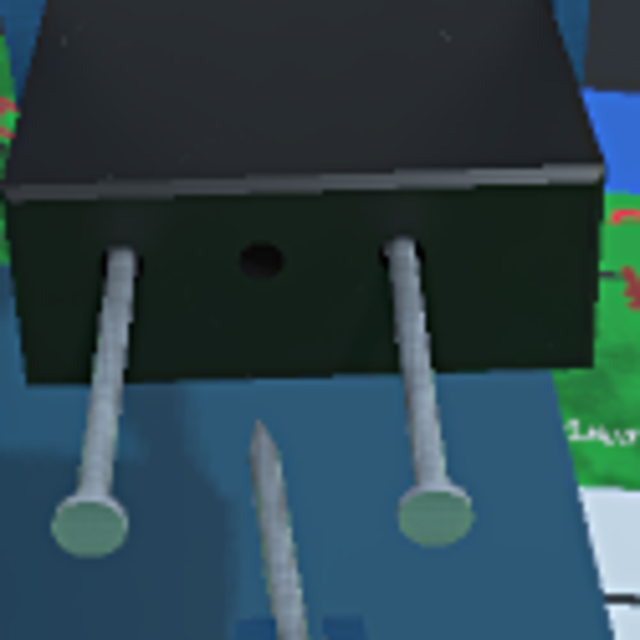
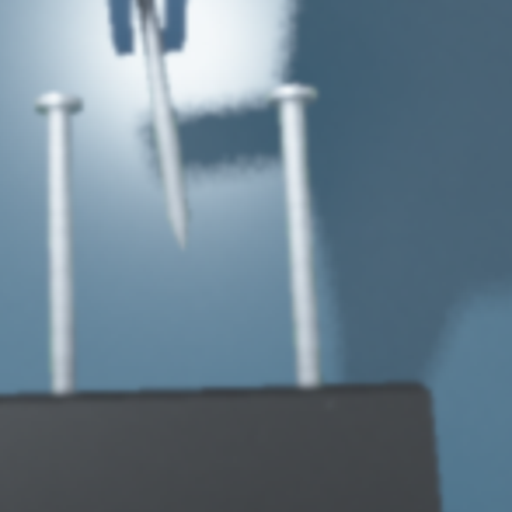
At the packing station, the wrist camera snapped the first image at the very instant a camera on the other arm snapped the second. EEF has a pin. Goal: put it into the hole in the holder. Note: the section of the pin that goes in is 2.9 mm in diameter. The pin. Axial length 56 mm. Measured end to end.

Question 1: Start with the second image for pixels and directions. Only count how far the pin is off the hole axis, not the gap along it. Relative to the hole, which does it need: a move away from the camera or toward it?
toward
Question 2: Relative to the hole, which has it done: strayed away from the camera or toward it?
away
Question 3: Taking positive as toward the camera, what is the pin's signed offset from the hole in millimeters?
-5.7 mm
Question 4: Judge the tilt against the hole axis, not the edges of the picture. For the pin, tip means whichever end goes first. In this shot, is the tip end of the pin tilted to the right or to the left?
It's tilted to the right.
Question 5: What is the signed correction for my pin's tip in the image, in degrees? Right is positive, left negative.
-6°
